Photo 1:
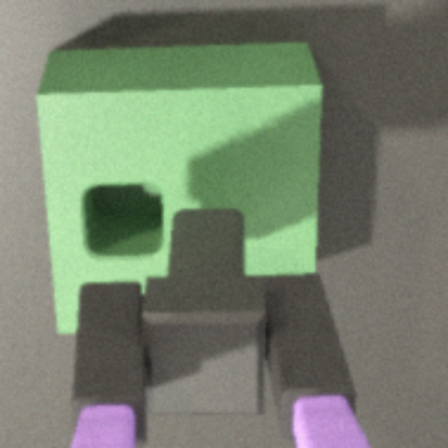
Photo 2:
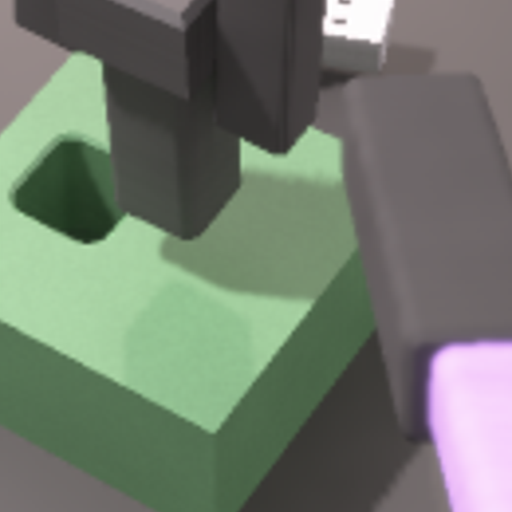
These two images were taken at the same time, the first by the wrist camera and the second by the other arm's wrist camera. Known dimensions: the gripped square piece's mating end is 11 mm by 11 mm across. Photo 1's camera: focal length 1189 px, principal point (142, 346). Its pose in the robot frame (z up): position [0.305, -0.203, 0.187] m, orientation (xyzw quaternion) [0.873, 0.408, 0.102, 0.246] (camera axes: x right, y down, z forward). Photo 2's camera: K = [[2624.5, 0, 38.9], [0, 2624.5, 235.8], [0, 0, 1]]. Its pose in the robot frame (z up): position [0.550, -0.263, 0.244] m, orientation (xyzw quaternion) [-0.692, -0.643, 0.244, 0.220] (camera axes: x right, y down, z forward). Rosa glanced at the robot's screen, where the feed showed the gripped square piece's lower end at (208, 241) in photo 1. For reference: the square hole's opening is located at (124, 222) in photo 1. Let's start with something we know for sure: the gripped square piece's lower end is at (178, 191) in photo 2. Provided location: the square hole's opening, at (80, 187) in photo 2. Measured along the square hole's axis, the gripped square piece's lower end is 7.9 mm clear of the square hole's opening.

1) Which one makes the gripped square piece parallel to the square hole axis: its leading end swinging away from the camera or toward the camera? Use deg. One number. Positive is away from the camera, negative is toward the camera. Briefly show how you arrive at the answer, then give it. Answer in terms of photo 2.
If it were straight, the gripped square piece would be seen about 39° from end-on
It's seen about 41° from end-on
Its rear end leans 41 - 39 = 2° away from the camera, so its leading end points toward the camera
So: 2

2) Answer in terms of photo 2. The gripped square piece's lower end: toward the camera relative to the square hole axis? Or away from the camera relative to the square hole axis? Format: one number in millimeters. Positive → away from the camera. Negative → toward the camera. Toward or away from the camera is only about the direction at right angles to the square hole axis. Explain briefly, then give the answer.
Photo 2: leading end at (178, 191), square hole at (80, 187)
Photo 1: leading end at (208, 241), square hole at (124, 222)
Let g be the gap along the axis, d the offset away from photo 2's camera, and s the offset to the right in photo 2
s ≈ 10.8 mm
In photo 2 it looks -1.2 mm out along the axis: 0.63 g + 0.77 d - 0.02 s = -1.2
In photo 1 it looks 1.8 mm out along the axis: 0.42 g - 0.67 d - 0.61 s = 1.8
Solving: g = 7.8 mm, d = -7.6 mm
So: -7.6

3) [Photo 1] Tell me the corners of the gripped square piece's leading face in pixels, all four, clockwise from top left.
(171, 208), (244, 208), (244, 272), (173, 273)

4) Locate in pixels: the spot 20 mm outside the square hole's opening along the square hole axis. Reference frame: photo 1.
(119, 280)

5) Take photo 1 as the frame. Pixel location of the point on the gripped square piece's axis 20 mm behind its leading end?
(206, 304)

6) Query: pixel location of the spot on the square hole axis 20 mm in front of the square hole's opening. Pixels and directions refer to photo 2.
(72, 68)

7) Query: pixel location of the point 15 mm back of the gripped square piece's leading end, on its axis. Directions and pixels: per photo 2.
(171, 98)

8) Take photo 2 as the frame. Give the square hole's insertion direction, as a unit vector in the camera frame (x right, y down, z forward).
[0.05, 0.62, 0.78]

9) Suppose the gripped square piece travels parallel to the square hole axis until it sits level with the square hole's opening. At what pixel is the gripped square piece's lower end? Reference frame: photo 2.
(179, 236)

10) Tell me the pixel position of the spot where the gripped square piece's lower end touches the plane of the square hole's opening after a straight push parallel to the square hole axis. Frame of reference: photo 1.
(207, 219)
